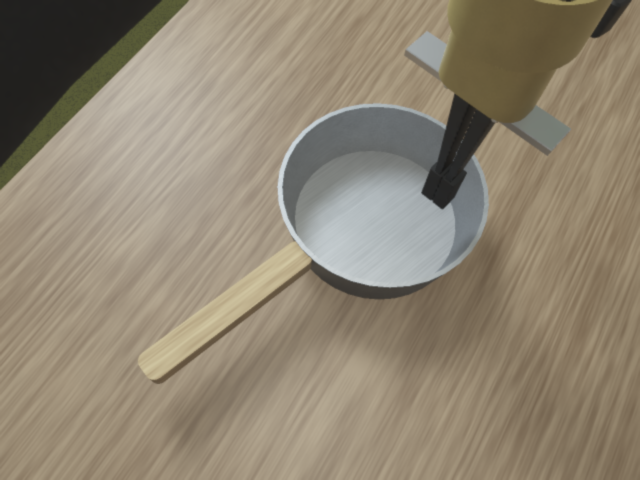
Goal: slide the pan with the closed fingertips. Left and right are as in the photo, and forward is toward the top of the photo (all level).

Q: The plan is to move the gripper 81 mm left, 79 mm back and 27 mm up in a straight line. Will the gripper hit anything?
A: No.
